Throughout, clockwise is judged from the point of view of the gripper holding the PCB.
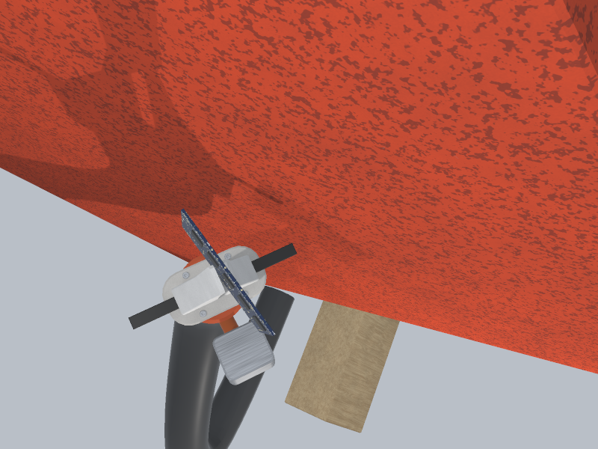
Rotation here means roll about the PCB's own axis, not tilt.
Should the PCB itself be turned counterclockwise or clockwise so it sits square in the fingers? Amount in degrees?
counterclockwise, 11.6°
